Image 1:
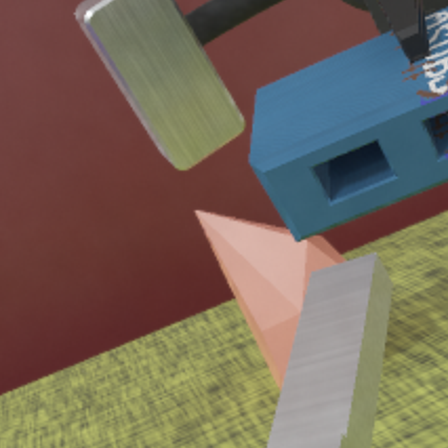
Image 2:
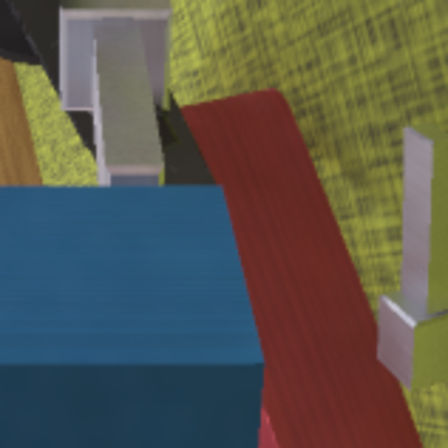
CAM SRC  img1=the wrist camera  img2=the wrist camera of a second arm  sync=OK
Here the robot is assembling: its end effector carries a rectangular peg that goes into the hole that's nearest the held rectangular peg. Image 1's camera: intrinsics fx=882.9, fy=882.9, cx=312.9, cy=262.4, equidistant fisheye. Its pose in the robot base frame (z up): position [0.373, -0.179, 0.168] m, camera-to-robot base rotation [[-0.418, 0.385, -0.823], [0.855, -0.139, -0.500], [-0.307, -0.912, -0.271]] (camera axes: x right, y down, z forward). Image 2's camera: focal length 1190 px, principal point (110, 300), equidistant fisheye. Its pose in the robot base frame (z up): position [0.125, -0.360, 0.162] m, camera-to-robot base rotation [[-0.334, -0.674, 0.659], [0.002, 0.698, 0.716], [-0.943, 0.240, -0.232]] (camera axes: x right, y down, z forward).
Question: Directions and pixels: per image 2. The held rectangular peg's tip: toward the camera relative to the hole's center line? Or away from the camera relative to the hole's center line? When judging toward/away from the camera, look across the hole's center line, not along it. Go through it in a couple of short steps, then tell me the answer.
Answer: Image 2: tip at (133, 212), hole at (104, 342)
Image 1: tip at (352, 275), hole at (353, 172)
Let g be the gap along the axis, d the offset away from image 2's camera, and s the offset to the right in image 2
s ≈ 3.9 mm
In image 2 it looks 17.2 mm out along the axis: 0.47 g - 0.88 d + 0.03 s = 17.2
In image 1 it looks -2.2 mm across the axis (right is positive): 0.95 d + 0.31 s = -2.2
Solving: g = 29.6 mm, d = -3.6 mm
Final answer: Toward

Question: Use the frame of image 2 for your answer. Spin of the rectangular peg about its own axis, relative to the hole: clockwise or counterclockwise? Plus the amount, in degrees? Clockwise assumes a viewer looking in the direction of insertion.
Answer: Counterclockwise, 1°

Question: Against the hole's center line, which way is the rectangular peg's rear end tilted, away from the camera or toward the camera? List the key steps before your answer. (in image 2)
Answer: Tip at (133, 212)
50 mm back along its center line: (115, 61)
If it were straight, that would be at (128, 104)
The difference has a component of 44.9 px toward the camera
At about 5.62 px/mm, that's 44.9 / 5.62 = 8.0 mm
Its rear end leans asin(8.0 / 50) = 9° that way, so its tip points away from the camera
Final answer: Toward

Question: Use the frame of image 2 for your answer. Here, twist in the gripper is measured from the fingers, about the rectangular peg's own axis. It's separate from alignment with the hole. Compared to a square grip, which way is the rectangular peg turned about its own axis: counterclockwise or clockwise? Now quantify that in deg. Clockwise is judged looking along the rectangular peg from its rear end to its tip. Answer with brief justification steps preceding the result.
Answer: Across its tip, its midline runs from (110, 213) to (157, 212)
Square in the fingers, that would run from (112, 222) to (154, 203)
So it's rolled about 27° counterclockwise
Final answer: Counterclockwise, 27°

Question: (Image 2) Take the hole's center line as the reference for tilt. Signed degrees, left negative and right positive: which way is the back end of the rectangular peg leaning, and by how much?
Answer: -2°

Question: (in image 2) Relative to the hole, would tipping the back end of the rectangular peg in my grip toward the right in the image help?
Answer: Yes

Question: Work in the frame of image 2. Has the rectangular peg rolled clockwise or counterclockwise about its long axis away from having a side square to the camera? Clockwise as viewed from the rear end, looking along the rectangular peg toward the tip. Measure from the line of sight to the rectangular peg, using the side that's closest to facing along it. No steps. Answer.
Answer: Counterclockwise
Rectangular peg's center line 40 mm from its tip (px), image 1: (321, 435)
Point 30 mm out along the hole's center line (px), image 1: (362, 254)
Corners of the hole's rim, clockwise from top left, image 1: (312, 168), (377, 141), (395, 177), (331, 203)
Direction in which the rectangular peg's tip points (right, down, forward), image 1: [0.15, -0.60, 0.79]
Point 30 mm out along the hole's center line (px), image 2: (105, 237)
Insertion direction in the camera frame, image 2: [0.00, 0.44, -0.90]
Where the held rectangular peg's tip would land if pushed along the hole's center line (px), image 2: (138, 313)
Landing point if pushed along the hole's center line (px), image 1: (345, 193)

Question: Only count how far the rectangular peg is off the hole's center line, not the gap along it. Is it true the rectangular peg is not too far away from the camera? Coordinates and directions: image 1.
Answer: No

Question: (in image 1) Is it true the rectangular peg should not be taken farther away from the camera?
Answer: Yes
